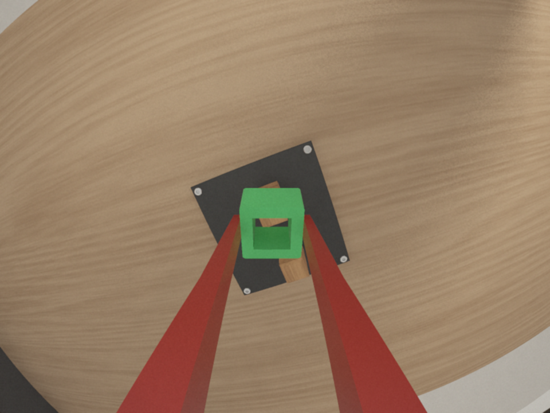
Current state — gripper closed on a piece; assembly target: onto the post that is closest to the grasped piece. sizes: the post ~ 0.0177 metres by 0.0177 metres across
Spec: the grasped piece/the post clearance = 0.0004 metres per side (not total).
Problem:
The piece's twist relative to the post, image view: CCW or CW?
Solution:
CW
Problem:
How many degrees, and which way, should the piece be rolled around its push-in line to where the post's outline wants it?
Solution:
21.0° counterclockwise.
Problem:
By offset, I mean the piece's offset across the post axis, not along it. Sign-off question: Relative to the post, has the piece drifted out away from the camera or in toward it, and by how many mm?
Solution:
In toward the camera, 12.3 mm
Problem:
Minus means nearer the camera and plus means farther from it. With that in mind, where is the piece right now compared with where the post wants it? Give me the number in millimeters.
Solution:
-12.3 mm
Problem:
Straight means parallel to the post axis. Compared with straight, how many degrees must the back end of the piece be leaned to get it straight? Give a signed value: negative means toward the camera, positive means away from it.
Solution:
-10.1°
